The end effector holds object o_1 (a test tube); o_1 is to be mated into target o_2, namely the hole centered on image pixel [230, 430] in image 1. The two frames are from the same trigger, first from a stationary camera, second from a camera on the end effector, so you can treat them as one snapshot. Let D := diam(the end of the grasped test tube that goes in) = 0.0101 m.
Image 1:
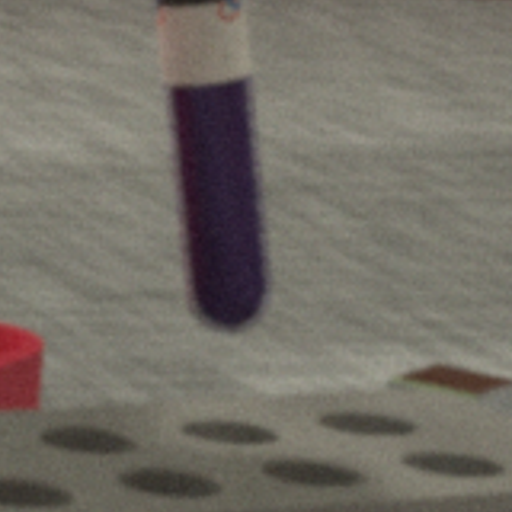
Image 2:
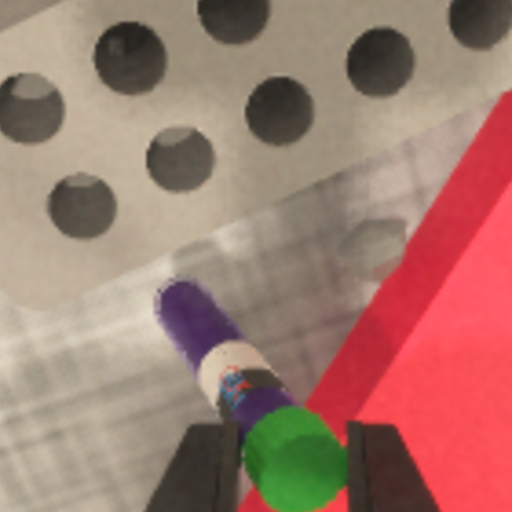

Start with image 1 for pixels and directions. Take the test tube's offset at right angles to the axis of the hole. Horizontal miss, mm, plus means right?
-0.7 mm
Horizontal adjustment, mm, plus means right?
0.7 mm
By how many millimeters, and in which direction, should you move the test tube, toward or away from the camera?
21.1 mm toward the camera
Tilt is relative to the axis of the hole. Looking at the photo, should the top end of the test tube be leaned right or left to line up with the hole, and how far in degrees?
Right, 11°
